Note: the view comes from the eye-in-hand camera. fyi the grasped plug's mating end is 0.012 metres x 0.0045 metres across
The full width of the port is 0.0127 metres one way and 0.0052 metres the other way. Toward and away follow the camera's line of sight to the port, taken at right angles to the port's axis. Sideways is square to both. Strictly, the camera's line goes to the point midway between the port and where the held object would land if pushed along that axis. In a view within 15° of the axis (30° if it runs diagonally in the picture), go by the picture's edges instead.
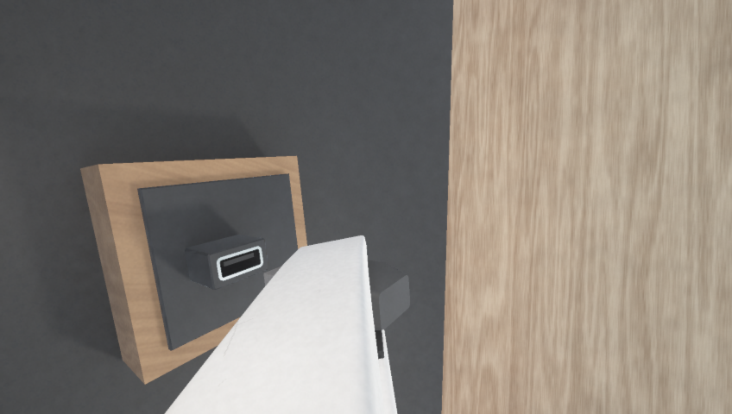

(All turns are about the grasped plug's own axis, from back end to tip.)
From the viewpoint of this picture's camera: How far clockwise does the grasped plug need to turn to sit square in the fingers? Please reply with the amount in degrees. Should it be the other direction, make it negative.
-12.1
